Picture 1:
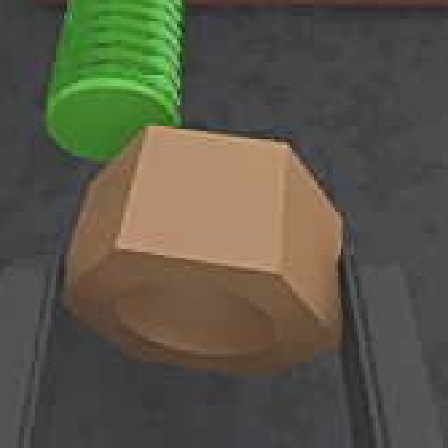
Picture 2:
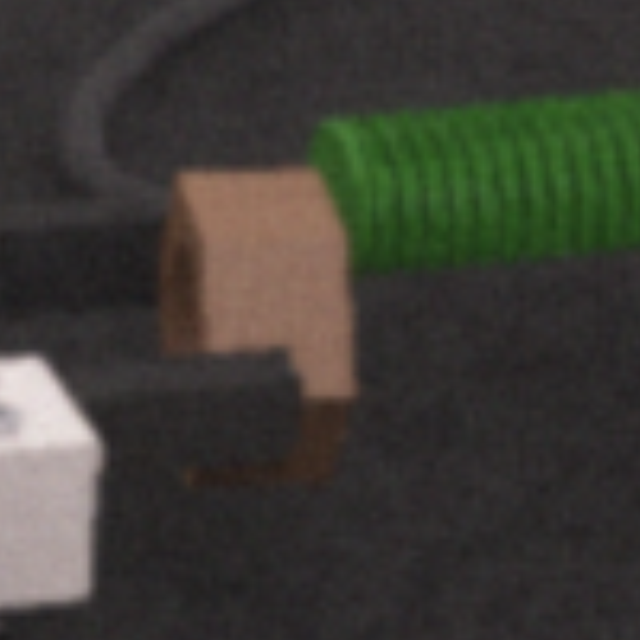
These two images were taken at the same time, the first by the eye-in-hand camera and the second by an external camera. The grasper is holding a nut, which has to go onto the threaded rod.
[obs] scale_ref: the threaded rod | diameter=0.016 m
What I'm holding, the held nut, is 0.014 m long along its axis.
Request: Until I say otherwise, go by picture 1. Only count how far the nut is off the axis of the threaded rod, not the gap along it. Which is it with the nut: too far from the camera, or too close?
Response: Too far from the camera, 7 mm.

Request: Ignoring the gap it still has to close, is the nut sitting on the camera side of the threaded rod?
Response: No

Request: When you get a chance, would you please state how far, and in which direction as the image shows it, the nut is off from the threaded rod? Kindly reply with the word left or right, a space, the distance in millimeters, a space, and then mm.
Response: right 12 mm

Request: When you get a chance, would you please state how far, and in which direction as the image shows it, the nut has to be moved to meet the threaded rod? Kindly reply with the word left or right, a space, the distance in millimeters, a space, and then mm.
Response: left 12 mm

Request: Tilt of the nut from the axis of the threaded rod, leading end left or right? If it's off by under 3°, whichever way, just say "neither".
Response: right

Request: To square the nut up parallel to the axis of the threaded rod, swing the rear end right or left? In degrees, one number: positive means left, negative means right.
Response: -9

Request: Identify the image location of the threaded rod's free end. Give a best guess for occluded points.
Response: [112, 127]

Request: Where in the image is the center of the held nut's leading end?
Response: [214, 197]

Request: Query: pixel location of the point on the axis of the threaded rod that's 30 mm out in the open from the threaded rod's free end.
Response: [74, 444]

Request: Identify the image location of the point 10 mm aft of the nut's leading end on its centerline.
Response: [200, 284]

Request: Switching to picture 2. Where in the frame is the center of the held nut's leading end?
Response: [325, 325]

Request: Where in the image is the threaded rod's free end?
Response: [332, 200]

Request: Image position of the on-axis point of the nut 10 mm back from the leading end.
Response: [221, 328]

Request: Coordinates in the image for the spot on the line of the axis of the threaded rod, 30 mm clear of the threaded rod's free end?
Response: [35, 229]

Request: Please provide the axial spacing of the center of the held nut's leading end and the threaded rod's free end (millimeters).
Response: 5 mm

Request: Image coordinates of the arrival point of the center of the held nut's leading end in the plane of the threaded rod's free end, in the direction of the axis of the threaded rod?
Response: [371, 321]

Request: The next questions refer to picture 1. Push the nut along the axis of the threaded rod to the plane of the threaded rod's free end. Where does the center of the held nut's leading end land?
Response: [214, 162]

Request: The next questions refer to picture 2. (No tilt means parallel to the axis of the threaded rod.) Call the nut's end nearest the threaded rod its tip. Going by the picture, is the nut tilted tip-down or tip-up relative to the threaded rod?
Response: tip-down

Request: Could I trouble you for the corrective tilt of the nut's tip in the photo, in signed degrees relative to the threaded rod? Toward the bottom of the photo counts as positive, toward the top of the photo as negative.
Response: -4°
